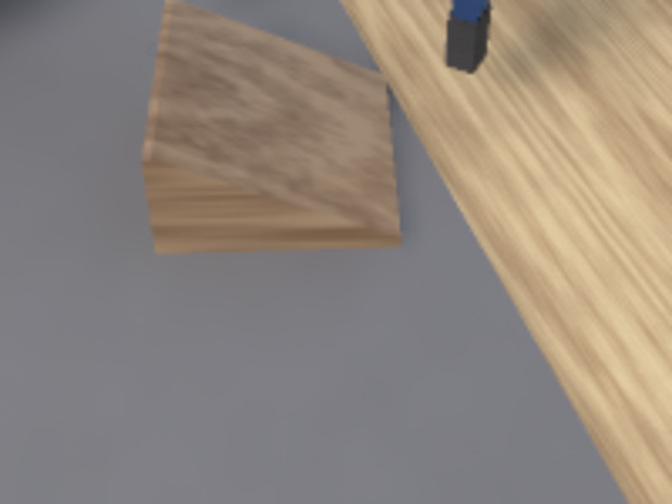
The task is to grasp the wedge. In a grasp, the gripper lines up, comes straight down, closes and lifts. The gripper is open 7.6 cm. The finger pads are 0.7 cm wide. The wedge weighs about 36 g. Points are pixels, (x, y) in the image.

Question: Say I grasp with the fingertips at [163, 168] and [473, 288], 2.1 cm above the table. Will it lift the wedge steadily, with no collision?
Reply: No.
